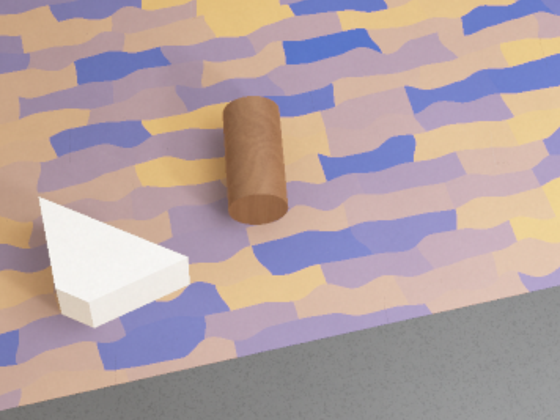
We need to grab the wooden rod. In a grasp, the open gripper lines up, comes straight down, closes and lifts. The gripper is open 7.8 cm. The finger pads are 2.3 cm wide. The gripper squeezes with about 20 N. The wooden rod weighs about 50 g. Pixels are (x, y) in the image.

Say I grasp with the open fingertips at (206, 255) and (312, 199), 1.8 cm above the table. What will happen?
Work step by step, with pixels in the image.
Way in: clear.
The fingers overlap it by 2.0 cm from their tips.
They only catch its edge, so the first finger pushes it aside.
Answer: A finger catches its edge, and pushes it aside.
